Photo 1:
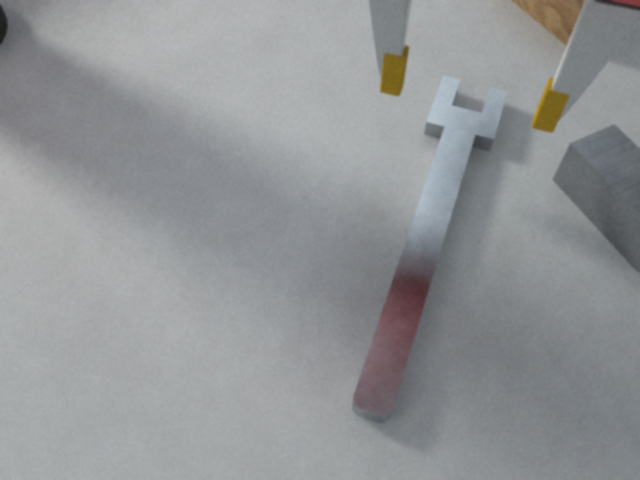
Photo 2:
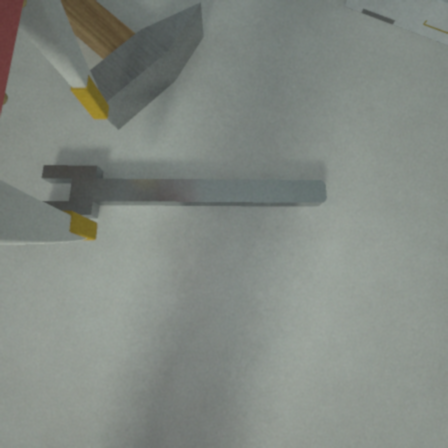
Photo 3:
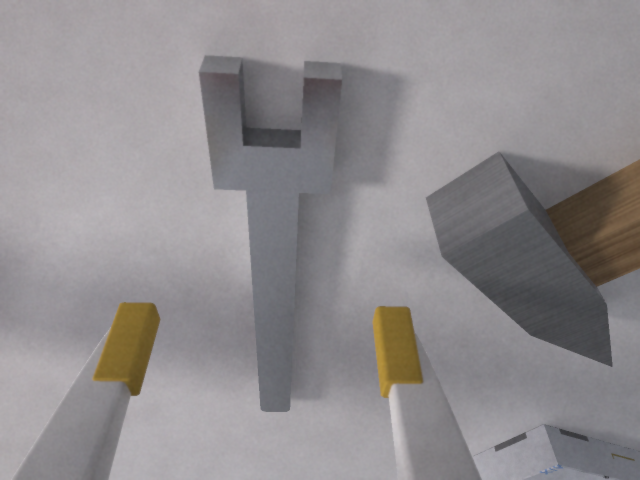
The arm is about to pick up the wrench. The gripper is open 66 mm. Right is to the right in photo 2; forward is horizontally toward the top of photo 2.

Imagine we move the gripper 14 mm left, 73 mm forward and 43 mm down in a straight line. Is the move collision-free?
No.
